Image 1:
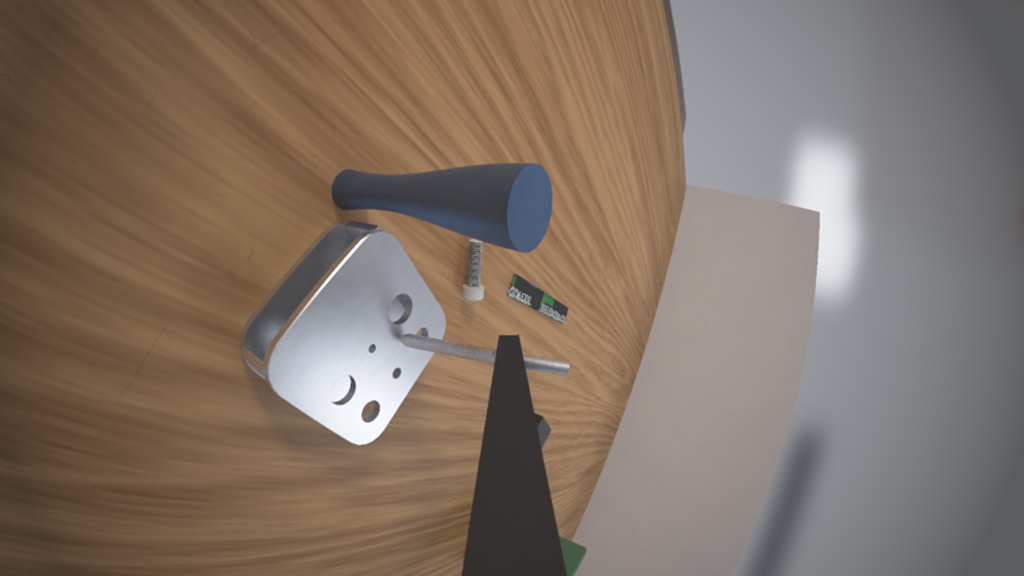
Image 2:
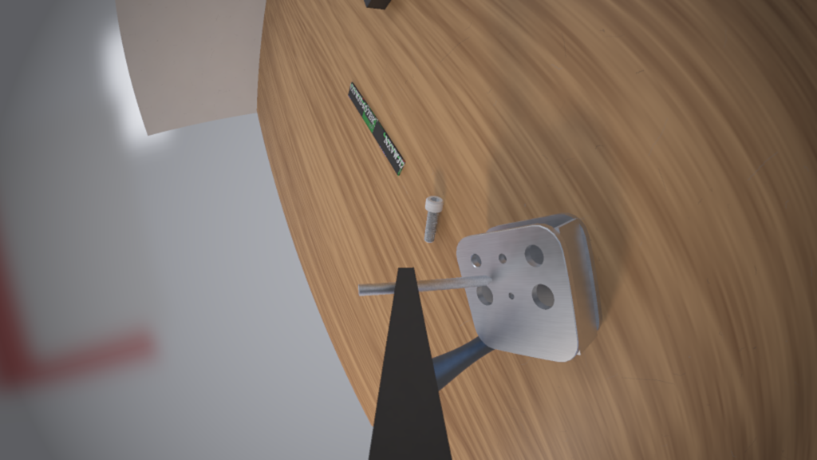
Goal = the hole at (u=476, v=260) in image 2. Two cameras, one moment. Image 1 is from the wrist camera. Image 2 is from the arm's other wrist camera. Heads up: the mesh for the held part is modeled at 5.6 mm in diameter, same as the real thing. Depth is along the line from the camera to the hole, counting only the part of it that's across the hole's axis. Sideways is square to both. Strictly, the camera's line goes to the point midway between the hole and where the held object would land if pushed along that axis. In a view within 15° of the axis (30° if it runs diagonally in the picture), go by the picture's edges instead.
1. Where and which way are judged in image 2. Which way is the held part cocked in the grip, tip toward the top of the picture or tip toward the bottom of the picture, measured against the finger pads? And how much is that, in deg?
5 deg down

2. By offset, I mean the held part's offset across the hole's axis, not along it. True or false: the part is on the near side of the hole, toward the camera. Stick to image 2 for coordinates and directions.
True

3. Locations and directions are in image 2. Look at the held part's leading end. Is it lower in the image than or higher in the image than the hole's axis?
lower

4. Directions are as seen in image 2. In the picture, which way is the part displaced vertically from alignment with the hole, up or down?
Down

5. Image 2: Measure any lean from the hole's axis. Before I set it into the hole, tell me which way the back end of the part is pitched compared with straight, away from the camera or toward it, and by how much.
Away from the camera by 13°

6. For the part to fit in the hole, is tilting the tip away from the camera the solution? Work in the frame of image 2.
Yes
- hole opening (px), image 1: (422, 336)
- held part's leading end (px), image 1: (400, 338)
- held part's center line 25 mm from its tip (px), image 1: (458, 350)
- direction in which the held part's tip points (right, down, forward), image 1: [-0.98, -0.15, 0.13]
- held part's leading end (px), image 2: (490, 279)
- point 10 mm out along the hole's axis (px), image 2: (462, 266)
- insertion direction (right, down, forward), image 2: [0.82, -0.25, 0.51]
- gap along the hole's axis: 1 mm
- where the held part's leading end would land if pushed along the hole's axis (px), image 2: (491, 279)
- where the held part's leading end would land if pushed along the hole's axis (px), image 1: (399, 338)
